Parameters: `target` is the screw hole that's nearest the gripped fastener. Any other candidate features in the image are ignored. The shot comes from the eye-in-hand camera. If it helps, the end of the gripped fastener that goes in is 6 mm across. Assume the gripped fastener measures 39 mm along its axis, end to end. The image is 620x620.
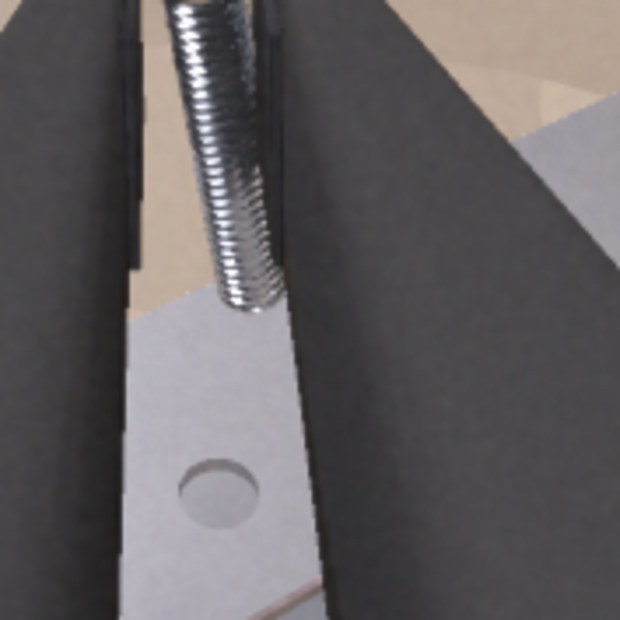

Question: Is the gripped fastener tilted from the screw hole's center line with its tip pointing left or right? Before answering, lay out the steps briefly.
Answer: Tip at (252,286)
20 mm back along its center line: (222,102)
If it were straight, that would be at (253,96)
The difference has a component of 31.9 px left
At about 13.52 px/mm, that's 31.9 / 13.52 = 2.4 mm
Its tail end leans asin(2.4 / 20) = 7° that way, so its tip points right
So: Right
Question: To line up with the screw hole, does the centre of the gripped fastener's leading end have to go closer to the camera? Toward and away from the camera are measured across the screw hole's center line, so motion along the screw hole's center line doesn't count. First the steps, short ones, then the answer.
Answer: Tip at (252,286), screw hole at (218,493)
Gap along the axis ≈ 29.1 mm
Pushed straight in, it lands at (251,512)
Its miss has a component of 19.0 px closer to the camera
Scale that way ≈ 9.64 px/mm
Offset = 19.0 / 9.64 = 2.0 mm
So: No
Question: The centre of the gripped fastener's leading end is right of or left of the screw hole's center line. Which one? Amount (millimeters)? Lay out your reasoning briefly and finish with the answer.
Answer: Tip at (252,286), screw hole at (218,493)
Gap along the axis ≈ 29.1 mm
Pushed straight in, it lands at (251,512)
Its miss has a component of 32.4 px right
Scale that way ≈ 11.04 px/mm
Offset = 32.4 / 11.04 = 2.9 mm
So: Right, 2.9 mm
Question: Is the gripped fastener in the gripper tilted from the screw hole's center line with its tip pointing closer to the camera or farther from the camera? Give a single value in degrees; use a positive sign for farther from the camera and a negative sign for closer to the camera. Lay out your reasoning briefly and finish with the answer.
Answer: Tip at (252,286)
20 mm back along its center line: (222,102)
If it were straight, that would be at (253,96)
The difference has a component of 4.7 px closer to the camera
At about 8.96 px/mm, that's 4.7 / 8.96 = 0.5 mm
Its tail end leans asin(0.5 / 20) = 1° that way, so its tip points farther from the camera
So: 1
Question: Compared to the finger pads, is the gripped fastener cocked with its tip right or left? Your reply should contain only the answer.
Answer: Right
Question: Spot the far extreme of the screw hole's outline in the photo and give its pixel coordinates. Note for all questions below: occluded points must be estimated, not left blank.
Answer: (219,458)
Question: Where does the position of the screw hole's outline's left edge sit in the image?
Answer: (178,492)
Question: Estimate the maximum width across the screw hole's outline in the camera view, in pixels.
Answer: 82 px
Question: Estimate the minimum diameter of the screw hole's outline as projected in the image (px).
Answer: 71 px
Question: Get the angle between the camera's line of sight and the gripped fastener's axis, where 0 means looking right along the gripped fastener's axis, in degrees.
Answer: 42 deg
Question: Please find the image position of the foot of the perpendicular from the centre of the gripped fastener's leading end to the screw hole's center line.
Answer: (216,267)
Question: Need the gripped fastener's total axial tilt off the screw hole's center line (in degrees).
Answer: 7 deg
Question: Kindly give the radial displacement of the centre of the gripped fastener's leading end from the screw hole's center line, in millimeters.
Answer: 3.5 mm
